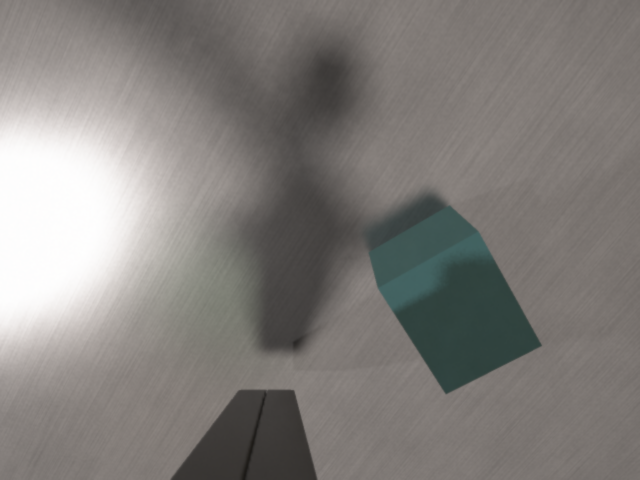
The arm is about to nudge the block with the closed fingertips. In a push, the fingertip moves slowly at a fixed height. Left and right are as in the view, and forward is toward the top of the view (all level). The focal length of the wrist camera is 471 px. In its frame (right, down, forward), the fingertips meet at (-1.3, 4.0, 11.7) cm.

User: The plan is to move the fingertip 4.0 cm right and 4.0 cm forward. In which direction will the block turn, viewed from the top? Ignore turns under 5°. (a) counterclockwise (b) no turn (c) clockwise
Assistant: c

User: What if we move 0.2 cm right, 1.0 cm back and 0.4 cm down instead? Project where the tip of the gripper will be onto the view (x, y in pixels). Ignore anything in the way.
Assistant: (278, 424)

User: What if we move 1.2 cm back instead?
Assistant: (269, 441)
